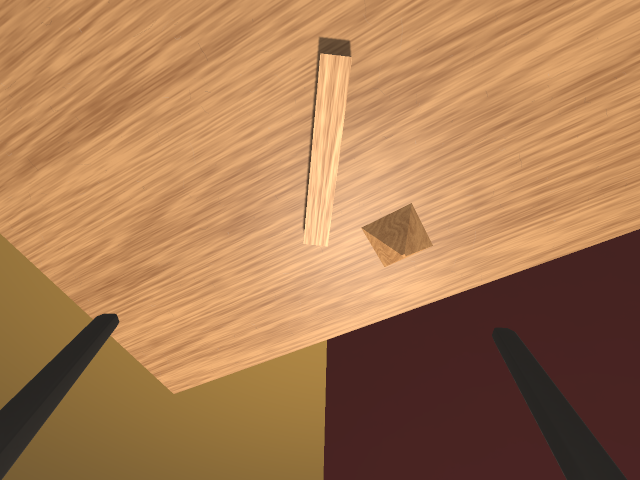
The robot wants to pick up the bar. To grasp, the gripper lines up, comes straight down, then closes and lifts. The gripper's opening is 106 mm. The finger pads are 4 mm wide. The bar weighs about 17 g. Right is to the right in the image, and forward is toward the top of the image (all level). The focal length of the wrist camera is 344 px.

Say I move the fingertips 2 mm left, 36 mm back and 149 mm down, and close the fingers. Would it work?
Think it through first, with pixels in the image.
Open fingertips: [244, 213] and [393, 217]
Their height above the table: 9 mm
Way in: clear.
The fingers overlap it by 4 mm from their tips.
Width at the pads: 17 mm
Once gripped, the pads press on it about 5° from head-on.
Weight: about 17 g
Center of mass: [324, 160], 39 mm horizontally from the middle of where it's gripped
The pads can hold that.
Answer: Yes.

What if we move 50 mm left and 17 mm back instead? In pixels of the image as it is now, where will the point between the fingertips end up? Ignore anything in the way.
[143, 361]

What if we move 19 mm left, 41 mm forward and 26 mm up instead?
[167, 240]

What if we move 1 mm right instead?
[307, 325]

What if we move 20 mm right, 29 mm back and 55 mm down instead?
[356, 290]
